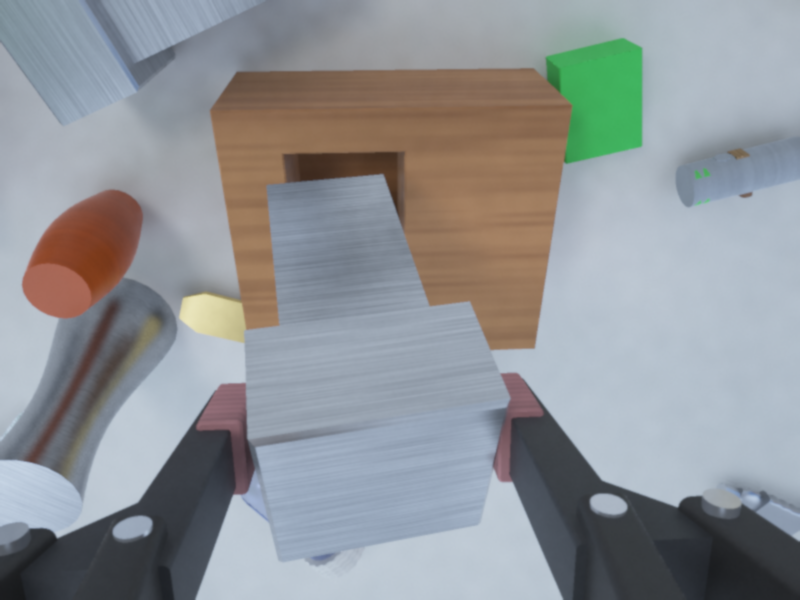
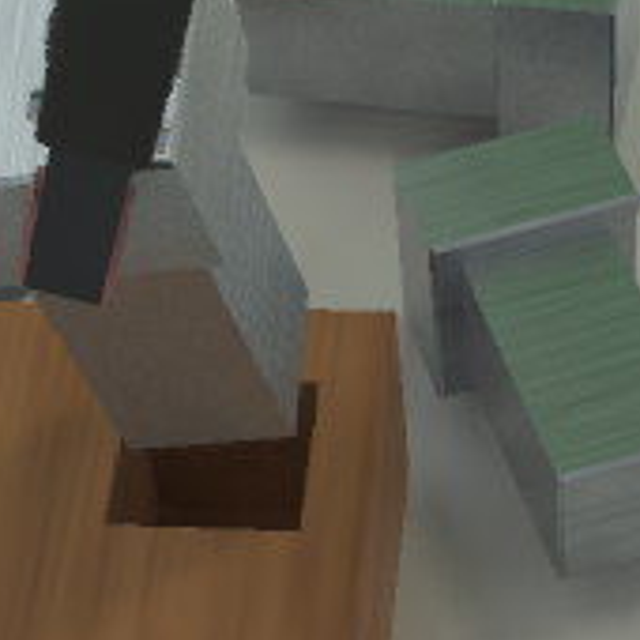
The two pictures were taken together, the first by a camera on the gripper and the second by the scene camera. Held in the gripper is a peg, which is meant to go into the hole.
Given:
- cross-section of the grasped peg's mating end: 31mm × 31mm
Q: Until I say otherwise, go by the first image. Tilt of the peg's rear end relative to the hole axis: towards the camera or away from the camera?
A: away
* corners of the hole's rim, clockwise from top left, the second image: (132, 377), (318, 382), (298, 529), (105, 523)
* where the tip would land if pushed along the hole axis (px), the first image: (330, 201)
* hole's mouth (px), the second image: (213, 451)
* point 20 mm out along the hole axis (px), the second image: (200, 377)
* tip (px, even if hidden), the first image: (328, 224)
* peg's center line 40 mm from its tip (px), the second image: (148, 239)
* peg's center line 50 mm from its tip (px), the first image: (355, 354)
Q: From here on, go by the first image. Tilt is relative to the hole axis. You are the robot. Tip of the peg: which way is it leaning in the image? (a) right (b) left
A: b
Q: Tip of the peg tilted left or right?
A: Left
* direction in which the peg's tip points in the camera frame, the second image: [0.23, 0.41, 0.88]
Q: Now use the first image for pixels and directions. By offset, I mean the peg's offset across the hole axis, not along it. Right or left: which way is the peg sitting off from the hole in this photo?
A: left
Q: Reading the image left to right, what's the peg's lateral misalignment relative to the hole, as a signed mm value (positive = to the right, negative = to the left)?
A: -5.3 mm
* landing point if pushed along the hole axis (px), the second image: (230, 431)
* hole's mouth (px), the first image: (347, 209)
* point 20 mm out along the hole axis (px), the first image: (346, 239)
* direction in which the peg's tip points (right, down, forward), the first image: [-0.21, -0.67, 0.71]
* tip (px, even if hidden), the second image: (221, 373)
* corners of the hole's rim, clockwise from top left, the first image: (283, 154), (404, 152), (404, 257), (294, 260)
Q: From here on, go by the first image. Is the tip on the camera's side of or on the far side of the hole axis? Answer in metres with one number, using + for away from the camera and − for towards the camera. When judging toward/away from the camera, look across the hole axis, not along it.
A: -0.0020
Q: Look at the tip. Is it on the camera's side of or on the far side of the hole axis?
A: camera's side
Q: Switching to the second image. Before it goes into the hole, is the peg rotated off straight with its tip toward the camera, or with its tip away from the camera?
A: It's rotated with its tip away from the camera.
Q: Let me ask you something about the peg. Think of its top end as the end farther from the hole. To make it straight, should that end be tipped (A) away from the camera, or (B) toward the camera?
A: A
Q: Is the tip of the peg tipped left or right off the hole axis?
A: right
